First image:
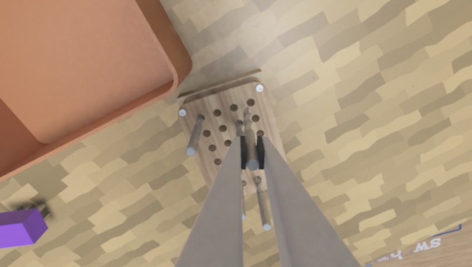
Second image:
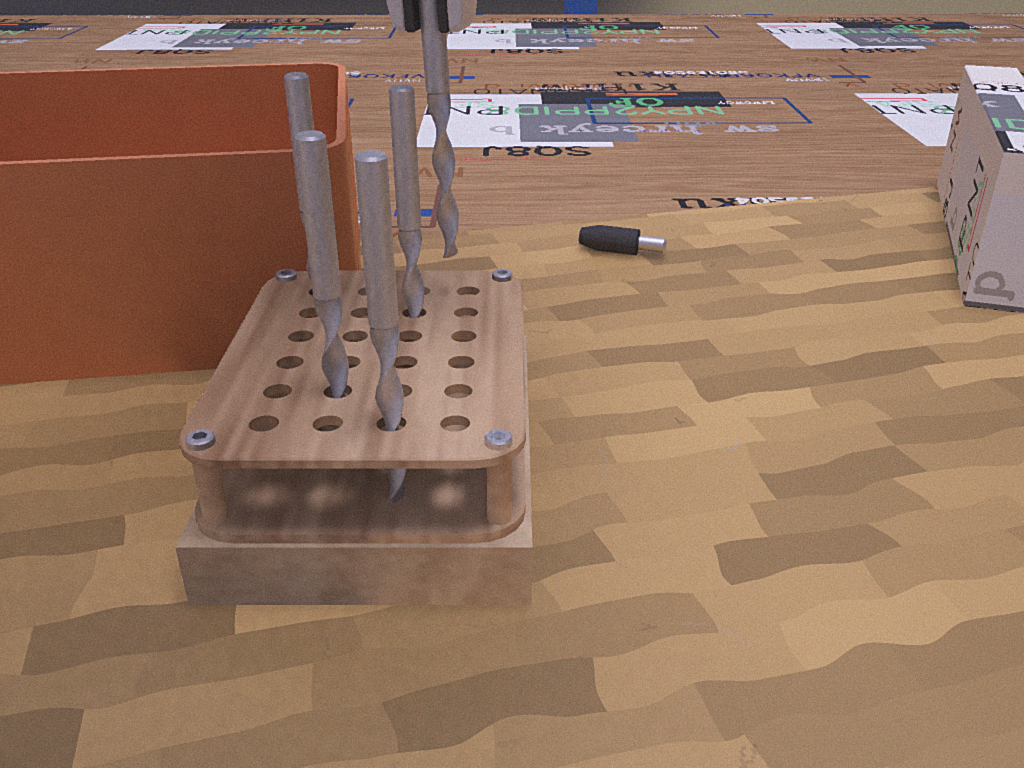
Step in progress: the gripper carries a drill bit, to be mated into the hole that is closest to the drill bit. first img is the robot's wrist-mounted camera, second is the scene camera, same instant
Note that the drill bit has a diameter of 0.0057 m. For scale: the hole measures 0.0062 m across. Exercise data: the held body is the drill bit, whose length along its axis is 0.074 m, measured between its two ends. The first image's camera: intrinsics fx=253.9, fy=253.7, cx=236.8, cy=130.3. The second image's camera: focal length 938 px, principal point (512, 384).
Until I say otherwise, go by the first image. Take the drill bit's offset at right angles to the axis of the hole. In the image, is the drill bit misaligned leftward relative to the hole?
Yes

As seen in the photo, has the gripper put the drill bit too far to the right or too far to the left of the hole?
It has put it too far to the left.

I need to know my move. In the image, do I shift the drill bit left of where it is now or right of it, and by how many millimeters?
Right of it, 4.1 mm

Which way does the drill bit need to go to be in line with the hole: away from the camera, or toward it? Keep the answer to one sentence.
It needs to go toward the camera.

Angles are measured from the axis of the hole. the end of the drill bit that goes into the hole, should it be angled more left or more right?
left

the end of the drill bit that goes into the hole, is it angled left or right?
right
